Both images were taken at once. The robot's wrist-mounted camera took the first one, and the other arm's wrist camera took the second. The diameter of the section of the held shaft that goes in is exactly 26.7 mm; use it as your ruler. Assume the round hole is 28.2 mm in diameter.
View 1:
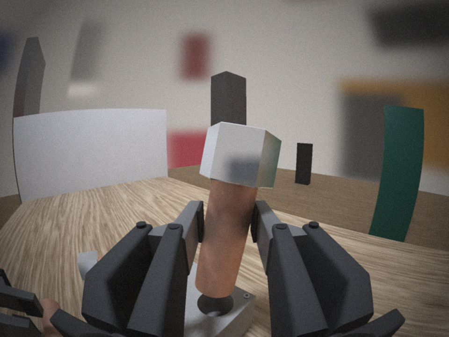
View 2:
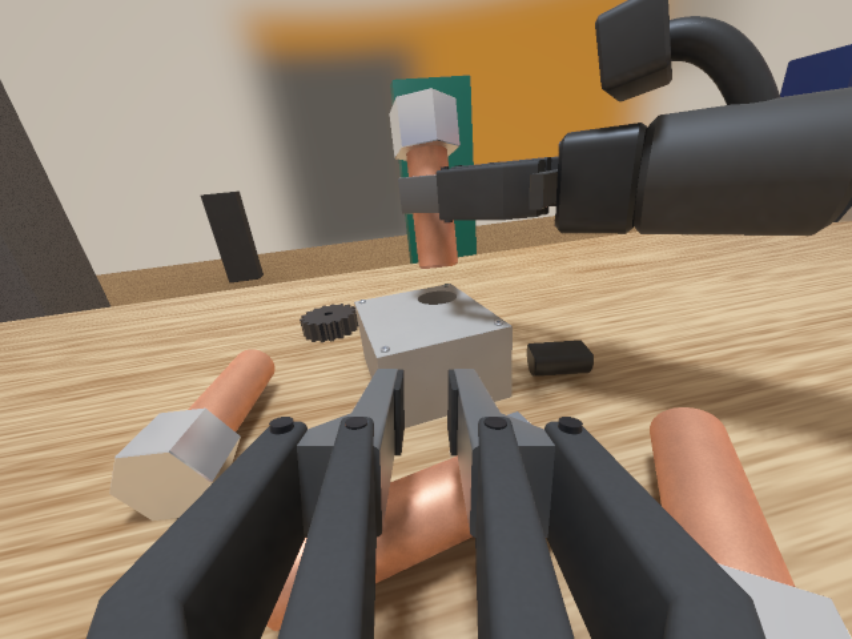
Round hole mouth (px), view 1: (215, 302)
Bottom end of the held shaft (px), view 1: (213, 287)
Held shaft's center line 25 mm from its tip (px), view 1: (220, 257)
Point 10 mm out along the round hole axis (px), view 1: (214, 294)
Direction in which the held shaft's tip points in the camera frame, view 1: [-0.19, 0.98, 0.05]
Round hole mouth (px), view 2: (437, 297)
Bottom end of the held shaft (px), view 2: (438, 267)
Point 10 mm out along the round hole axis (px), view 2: (436, 284)
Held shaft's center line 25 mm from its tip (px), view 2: (434, 229)
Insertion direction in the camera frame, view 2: [0.09, 0.91, 0.39]
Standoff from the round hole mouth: 22.4 mm
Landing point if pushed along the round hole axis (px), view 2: (441, 298)
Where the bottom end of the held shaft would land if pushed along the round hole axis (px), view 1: (215, 305)

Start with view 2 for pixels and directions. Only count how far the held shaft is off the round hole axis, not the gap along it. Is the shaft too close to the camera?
Yes.

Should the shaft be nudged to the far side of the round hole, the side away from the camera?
Yes

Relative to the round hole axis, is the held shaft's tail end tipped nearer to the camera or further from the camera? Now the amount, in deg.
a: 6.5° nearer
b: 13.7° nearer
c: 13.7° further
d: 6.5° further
c

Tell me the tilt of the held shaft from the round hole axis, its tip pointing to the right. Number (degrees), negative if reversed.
1.4

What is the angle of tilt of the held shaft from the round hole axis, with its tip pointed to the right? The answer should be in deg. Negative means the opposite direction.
1.4

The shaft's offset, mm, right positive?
2.9 mm

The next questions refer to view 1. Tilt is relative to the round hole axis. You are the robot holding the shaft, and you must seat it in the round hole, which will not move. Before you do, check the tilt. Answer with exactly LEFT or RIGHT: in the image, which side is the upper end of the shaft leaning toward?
RIGHT

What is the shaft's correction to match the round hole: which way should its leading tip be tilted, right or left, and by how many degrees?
Right, 11.6 degrees
